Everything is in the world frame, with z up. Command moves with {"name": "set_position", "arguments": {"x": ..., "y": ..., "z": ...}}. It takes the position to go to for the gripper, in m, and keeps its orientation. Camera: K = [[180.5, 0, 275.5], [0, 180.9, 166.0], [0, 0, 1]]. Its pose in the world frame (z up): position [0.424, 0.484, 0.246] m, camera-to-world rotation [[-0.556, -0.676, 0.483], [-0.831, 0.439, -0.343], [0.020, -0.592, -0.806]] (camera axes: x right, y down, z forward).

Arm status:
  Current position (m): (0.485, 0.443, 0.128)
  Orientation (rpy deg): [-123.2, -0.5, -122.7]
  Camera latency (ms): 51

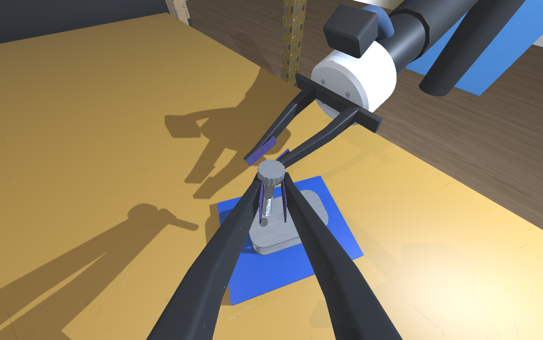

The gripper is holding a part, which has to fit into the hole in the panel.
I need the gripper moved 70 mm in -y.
{"name": "set_position", "arguments": {"x": 0.485, "y": 0.373, "z": 0.128}}
